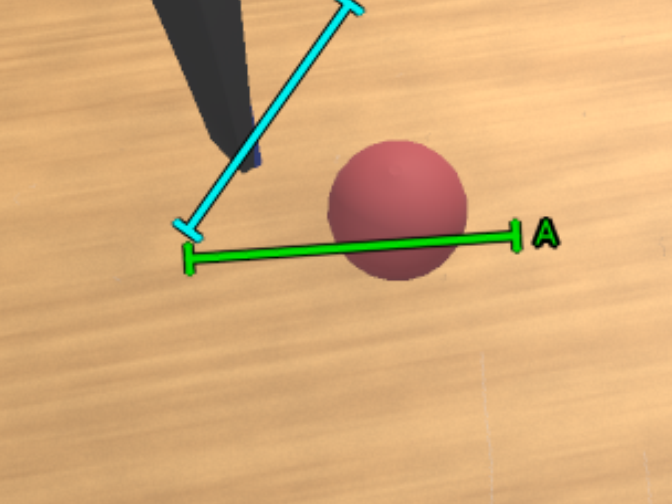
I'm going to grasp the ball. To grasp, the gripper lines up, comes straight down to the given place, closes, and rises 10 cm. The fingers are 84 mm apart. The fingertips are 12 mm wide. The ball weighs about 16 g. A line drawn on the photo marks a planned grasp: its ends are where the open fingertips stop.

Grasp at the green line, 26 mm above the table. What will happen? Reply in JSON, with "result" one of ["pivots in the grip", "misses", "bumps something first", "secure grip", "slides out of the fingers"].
{"result": "slides out of the fingers"}
